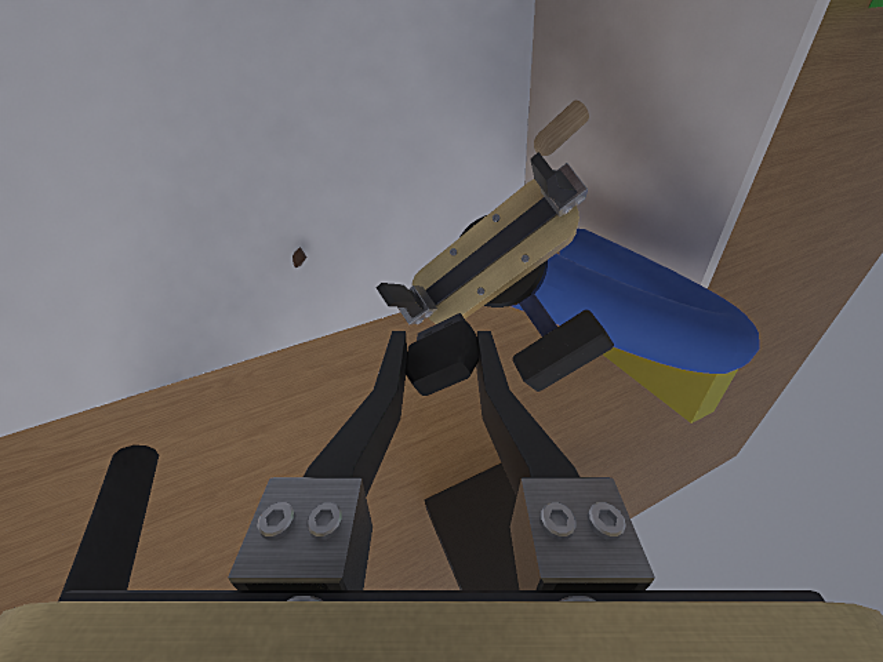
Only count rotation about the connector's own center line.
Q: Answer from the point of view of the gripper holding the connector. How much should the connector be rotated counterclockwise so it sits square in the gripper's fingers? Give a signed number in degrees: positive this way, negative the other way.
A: -30.4
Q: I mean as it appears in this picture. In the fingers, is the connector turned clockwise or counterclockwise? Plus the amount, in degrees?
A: counterclockwise, 30.4 degrees
